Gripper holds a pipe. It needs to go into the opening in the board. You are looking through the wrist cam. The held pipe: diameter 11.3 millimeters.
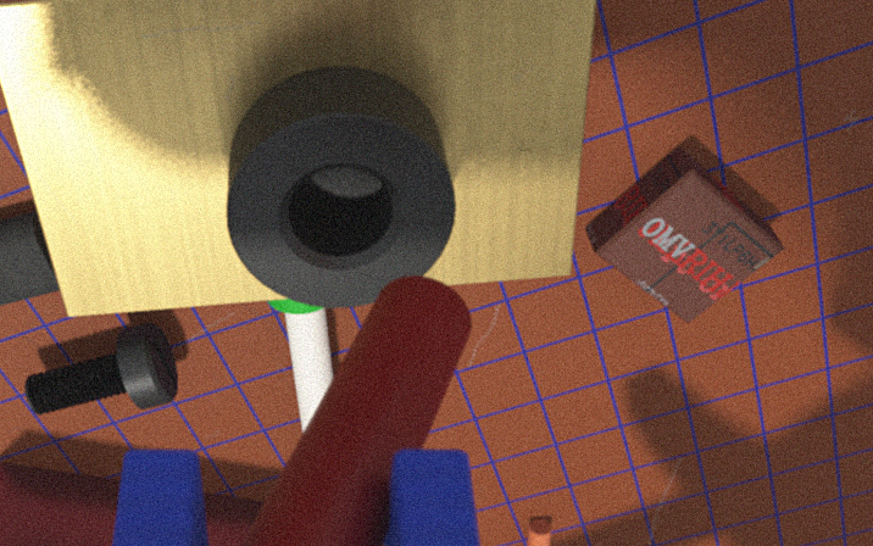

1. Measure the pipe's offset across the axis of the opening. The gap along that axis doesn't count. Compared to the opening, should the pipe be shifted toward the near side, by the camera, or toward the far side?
Toward the far side, 0.7 mm.

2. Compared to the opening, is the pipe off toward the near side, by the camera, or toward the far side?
Toward the near side, 0.7 mm.

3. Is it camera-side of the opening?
Yes.

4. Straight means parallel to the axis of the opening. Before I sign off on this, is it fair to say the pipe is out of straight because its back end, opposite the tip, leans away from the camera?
No

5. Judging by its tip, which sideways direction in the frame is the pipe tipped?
Right

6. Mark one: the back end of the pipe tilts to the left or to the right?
left

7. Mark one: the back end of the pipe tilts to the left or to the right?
left

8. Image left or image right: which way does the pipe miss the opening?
Image right
